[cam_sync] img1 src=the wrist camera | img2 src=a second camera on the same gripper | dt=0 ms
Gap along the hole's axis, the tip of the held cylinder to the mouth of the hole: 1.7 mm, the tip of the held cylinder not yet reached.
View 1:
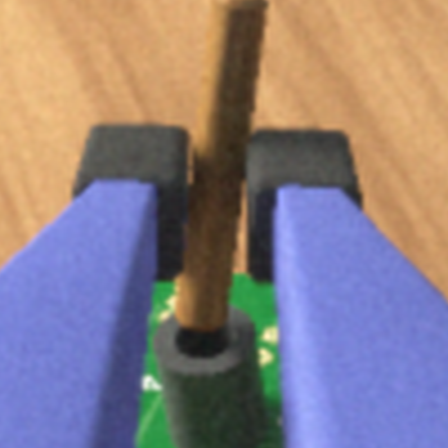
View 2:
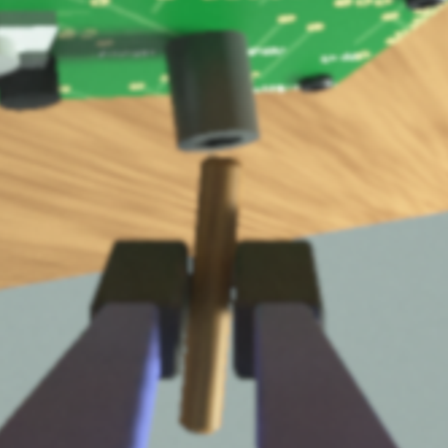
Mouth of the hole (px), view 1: [204, 337]
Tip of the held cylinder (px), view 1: [200, 322]
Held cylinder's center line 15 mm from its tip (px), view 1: [218, 169]
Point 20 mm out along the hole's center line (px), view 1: [176, 167]
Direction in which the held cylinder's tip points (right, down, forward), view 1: [-0.12, 0.91, 0.40]
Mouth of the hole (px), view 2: [218, 142]
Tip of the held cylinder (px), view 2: [222, 157]
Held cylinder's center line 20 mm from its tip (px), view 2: [207, 333]
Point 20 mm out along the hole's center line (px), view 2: [243, 321]
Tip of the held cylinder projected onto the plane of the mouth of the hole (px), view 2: [220, 142]
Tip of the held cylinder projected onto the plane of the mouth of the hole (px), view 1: [202, 336]

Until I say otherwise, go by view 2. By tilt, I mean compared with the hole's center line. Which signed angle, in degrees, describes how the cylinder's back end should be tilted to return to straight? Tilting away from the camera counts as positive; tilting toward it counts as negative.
-17°

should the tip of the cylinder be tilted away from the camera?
yes

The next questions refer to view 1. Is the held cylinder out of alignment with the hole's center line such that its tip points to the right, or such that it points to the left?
Left

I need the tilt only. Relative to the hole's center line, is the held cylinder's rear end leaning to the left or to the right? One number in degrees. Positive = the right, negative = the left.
15
